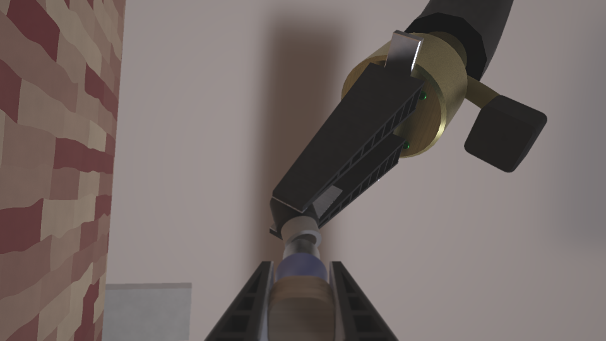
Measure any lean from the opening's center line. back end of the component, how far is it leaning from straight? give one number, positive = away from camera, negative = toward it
-32.6°

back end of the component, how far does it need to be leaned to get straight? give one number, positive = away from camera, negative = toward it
+32.6°

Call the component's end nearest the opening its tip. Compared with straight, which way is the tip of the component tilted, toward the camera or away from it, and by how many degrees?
Away from the camera, 32.6°

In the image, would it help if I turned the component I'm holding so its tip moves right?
No

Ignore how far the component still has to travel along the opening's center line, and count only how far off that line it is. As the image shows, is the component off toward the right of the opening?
No
